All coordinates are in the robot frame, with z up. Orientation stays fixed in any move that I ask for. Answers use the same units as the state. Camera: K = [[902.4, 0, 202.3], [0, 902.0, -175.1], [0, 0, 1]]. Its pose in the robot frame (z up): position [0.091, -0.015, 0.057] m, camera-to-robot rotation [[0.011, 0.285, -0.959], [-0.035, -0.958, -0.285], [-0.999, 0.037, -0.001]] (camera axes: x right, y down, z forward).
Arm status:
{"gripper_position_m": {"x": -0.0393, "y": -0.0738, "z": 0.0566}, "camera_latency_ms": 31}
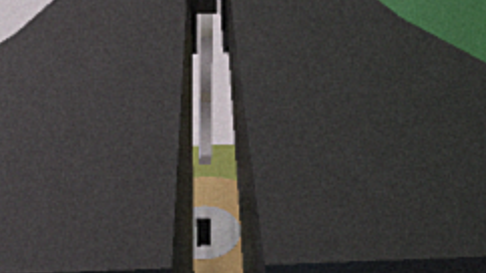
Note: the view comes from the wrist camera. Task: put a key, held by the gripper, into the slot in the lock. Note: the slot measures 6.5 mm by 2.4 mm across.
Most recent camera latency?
31 ms

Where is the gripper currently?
{"x": -0.0393, "y": -0.0738, "z": 0.0566}

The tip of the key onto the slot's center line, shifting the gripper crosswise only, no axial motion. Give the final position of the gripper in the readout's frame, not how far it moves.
{"x": -0.0357, "y": -0.0738, "z": 0.0573}
